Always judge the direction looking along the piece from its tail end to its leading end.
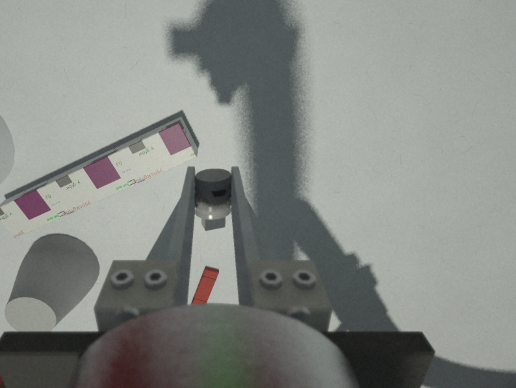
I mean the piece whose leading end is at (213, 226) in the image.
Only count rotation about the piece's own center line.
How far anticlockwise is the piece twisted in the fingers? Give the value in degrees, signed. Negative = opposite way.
19.3
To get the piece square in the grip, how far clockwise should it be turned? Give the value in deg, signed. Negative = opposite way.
19.3
